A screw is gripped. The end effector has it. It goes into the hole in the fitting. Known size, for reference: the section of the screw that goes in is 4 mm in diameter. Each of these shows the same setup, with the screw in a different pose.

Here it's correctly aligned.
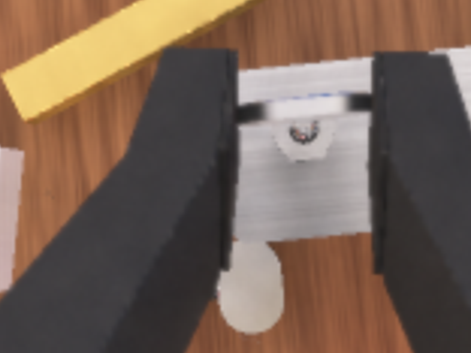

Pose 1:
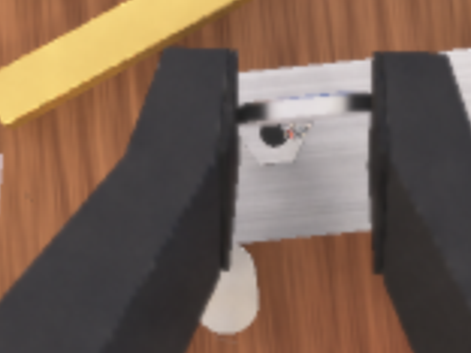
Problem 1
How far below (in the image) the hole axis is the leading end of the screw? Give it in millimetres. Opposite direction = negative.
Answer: -0.1

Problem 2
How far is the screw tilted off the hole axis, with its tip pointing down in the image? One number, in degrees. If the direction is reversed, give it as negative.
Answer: 0.0
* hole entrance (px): (274, 132)
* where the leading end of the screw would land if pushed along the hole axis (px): (294, 132)
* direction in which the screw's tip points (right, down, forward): [-0.01, 0.15, 0.99]
